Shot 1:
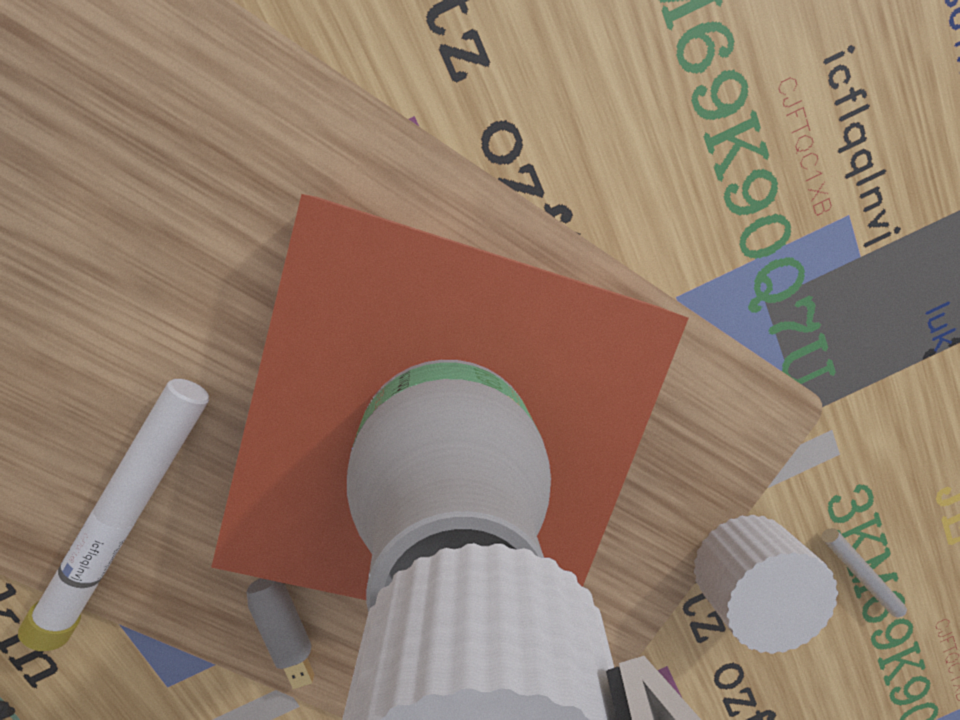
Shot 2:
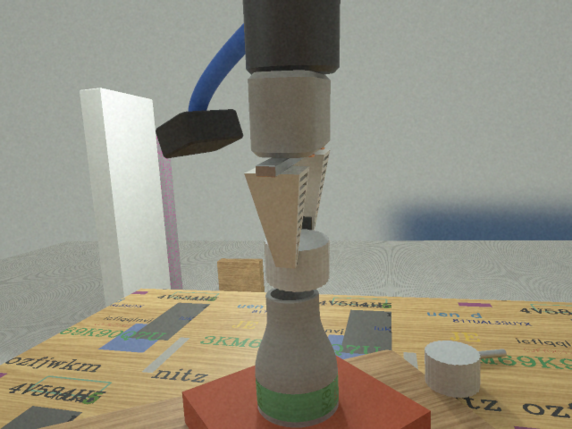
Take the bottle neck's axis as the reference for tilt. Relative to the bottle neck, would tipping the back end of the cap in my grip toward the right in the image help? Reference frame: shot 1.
Yes
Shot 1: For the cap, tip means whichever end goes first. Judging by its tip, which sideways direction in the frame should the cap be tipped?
Left
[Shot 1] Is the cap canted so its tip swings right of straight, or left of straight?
Right
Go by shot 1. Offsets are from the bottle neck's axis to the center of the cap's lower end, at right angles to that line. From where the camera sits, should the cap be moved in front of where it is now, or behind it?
in front
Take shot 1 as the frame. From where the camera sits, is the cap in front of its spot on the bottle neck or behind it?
behind
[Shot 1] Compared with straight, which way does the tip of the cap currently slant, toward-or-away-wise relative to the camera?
Toward the camera
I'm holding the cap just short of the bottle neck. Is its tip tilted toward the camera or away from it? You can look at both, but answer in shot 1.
Toward the camera.
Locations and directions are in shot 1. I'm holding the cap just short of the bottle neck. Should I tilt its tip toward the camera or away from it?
Away from the camera.
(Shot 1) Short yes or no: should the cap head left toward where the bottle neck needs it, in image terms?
Yes
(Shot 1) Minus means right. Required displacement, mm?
4 mm
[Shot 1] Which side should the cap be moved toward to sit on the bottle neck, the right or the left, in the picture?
left
